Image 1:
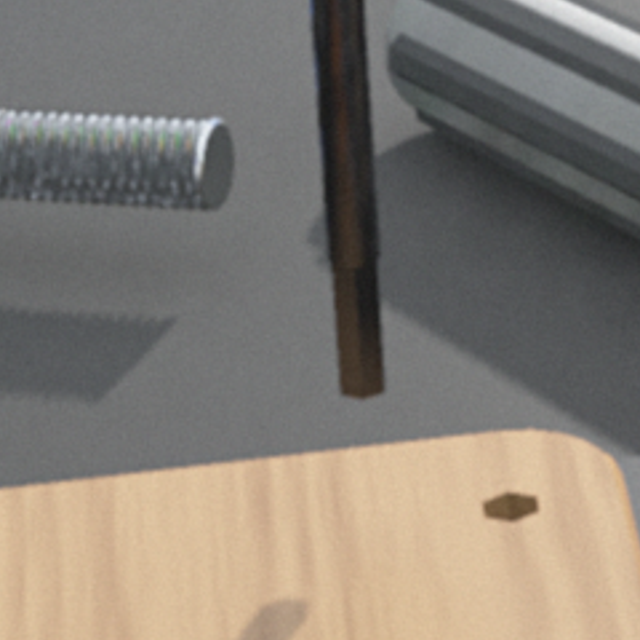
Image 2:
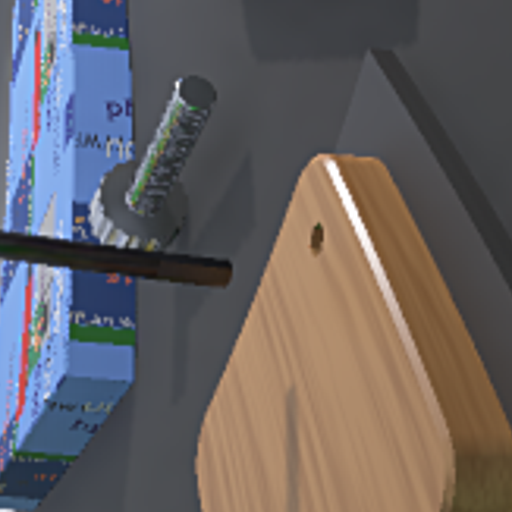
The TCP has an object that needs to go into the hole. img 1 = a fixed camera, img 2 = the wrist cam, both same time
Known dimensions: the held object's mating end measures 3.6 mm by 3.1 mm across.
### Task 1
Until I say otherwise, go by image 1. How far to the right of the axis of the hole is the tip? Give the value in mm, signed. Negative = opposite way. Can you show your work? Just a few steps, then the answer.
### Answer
Tip at (362, 390), hole at (510, 506)
Gap along the axis ≈ 8.0 mm
Pushed straight in, it lands at (374, 492)
Its miss has a component of 134.3 px to the left
Scale that way ≈ 14.49 px/mm
Offset = 134.3 / 14.49 = 9.3 mm
Answer: -9.3

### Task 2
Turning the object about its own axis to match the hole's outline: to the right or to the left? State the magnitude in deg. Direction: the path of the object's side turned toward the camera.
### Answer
4° right

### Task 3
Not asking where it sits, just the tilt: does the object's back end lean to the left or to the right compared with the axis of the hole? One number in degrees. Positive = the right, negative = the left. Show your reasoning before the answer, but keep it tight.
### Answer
Tip at (362, 390)
20 mm back along its center line: (344, 115)
If it were straight, that would be at (332, 116)
The difference has a component of 12.3 px to the right
At about 15.28 px/mm, that's 12.3 / 15.28 = 0.8 mm
Its back end leans asin(0.8 / 20) = 2° that way, so its tip points to the left
Answer: 2

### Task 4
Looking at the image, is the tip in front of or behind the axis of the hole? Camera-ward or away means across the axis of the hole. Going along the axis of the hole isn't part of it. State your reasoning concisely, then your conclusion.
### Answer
Image 1: tip at (362, 390), hole at (510, 506)
Image 2: tip at (228, 274), hole at (316, 239)
Let g be the gap along the axis, d the offset away from image 1's camera, and s the offset to the right in image 1
s ≈ -9.3 mm
In image 1 it looks 8.8 mm out along the axis: 0.88 g + 0.48 d + 0.01 s = 8.8
In image 2 it looks 5.1 mm across the axis (down is positive): -0.59 d - 0.81 s = 5.1
Solving: g = 7.9 mm, d = 4.1 mm
Answer: behind
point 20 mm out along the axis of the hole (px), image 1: (486, 239)
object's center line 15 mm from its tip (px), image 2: (117, 260)
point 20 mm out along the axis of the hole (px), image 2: (162, 227)
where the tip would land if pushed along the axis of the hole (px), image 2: (285, 278)

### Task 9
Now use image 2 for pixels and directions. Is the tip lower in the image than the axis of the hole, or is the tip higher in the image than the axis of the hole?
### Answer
lower

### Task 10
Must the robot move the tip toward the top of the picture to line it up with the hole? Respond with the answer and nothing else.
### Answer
yes
